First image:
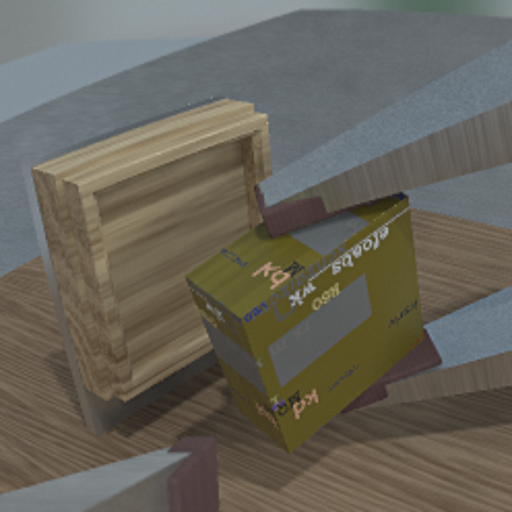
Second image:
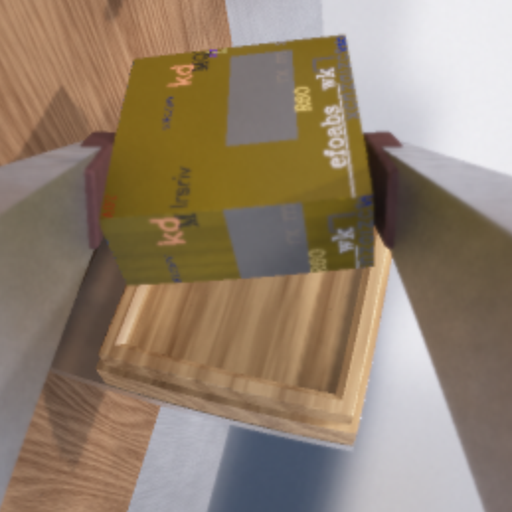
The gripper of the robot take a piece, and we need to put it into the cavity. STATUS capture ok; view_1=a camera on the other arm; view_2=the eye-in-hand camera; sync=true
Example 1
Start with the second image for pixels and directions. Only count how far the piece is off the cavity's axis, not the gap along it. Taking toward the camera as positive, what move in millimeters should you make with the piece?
1.1 mm

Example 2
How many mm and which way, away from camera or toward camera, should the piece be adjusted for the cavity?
1.1 mm toward the camera.

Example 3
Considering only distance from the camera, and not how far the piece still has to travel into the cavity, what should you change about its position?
Move it closer to the camera

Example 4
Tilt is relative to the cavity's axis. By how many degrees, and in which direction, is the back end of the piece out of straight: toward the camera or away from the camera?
9.1°, away from the camera

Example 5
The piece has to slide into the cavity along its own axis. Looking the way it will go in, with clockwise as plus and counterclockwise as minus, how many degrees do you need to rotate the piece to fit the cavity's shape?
+15.4°

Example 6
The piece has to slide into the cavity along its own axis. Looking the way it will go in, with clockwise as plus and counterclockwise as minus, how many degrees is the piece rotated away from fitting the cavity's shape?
-15.4°

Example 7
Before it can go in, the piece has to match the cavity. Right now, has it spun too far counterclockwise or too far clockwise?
counterclockwise

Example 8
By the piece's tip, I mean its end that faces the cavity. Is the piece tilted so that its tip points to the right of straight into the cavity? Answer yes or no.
yes

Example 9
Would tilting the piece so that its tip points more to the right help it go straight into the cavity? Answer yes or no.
no
